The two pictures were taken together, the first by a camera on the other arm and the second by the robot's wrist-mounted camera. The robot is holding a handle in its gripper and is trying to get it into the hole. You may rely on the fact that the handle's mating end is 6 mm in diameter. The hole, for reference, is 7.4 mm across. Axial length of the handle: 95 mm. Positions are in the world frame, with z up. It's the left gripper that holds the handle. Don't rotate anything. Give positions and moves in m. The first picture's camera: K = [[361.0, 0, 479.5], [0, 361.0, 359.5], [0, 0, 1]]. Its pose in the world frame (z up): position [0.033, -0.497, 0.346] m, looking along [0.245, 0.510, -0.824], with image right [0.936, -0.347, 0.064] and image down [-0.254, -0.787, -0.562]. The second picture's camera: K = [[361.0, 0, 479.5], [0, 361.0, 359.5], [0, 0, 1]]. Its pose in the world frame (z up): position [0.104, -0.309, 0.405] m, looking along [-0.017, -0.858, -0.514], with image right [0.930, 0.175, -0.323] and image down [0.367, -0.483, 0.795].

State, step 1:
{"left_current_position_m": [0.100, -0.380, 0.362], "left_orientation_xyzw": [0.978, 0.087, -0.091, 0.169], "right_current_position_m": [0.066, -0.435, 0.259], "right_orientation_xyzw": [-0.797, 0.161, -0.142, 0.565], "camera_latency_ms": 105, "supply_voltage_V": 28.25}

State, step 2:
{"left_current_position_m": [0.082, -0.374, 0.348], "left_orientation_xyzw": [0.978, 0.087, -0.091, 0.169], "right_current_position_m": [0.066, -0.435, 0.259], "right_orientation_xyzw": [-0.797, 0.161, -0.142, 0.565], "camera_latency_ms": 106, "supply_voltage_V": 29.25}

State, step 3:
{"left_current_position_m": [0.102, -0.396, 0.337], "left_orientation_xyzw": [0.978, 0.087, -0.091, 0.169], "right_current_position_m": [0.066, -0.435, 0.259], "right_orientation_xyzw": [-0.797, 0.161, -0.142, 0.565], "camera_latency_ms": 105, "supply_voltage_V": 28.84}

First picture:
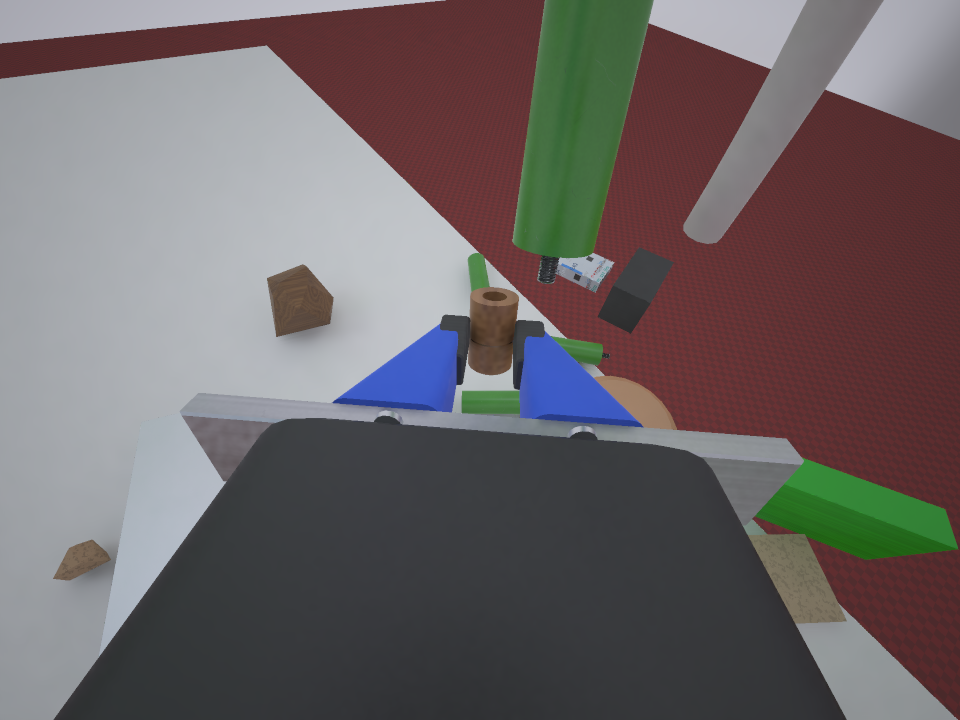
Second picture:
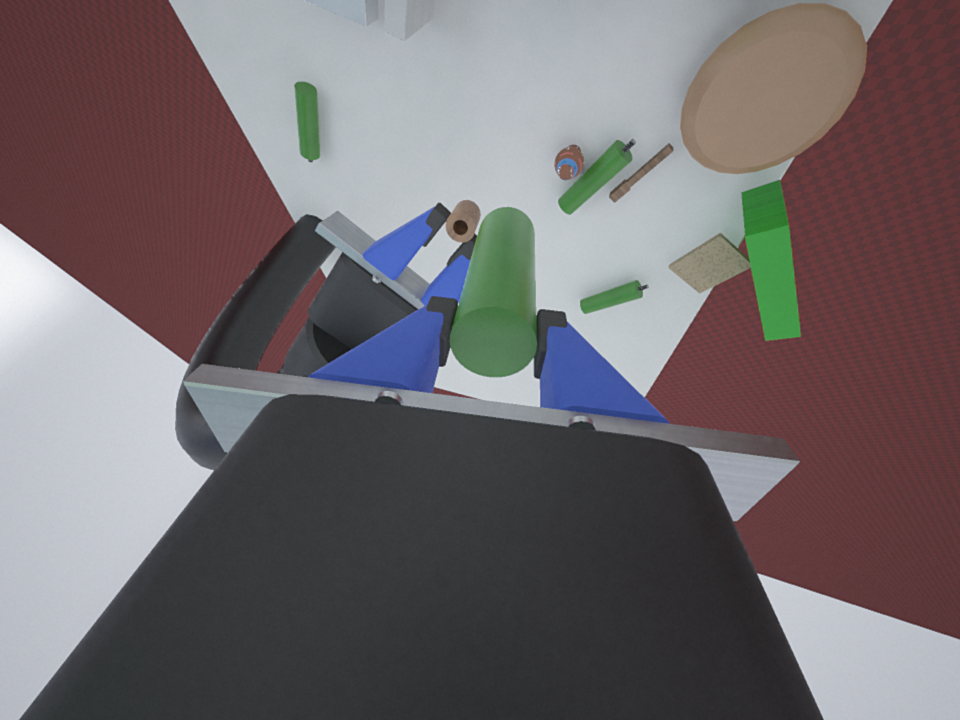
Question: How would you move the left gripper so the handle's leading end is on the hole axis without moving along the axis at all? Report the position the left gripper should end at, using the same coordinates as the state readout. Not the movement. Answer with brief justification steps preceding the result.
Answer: Now at [0.102, -0.396, 0.337]
Move by [-0.021, -0.006, 0.005]
x: 0.102 - 0.021 = 0.081
y: -0.396 - 0.006 = -0.402
z: 0.337 + 0.005 = 0.342
Answer: [0.081, -0.402, 0.342]
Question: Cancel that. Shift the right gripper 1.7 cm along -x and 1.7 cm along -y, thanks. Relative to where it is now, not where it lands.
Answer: [-0.017, -0.017, 0.000]
